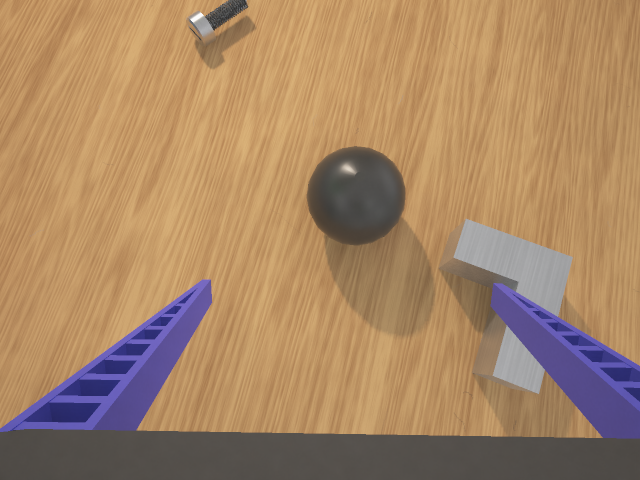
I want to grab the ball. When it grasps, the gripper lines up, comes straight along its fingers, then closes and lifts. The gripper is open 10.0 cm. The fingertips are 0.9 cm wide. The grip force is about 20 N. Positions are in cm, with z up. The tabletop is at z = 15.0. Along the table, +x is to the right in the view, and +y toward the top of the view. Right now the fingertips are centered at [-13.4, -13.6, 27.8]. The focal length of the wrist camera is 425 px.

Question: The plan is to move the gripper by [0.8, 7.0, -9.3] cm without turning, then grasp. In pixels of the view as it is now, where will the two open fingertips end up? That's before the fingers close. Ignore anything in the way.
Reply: [270, 198] and [435, 199]

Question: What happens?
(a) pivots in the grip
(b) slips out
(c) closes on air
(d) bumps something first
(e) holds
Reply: e
